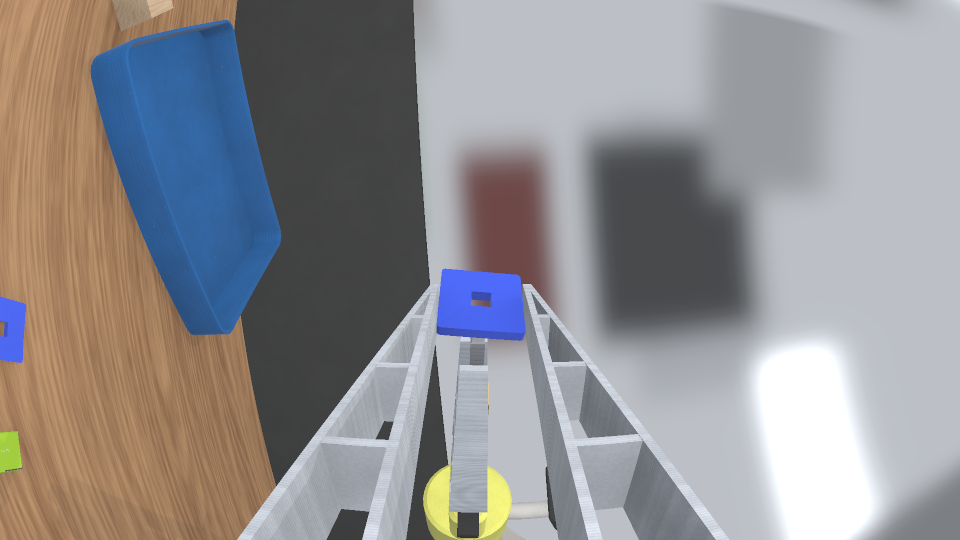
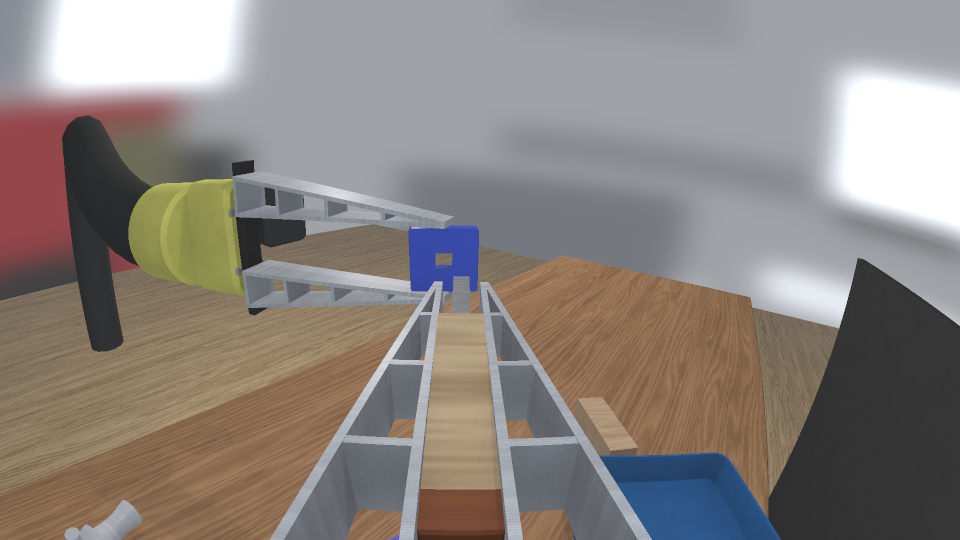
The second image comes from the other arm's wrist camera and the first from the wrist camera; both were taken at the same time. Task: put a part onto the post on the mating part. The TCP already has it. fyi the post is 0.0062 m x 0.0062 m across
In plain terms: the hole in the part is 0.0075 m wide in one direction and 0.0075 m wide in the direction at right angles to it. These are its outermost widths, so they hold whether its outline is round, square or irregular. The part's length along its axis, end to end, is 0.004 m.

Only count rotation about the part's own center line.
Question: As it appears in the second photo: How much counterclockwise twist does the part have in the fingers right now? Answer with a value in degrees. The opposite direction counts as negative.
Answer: 0
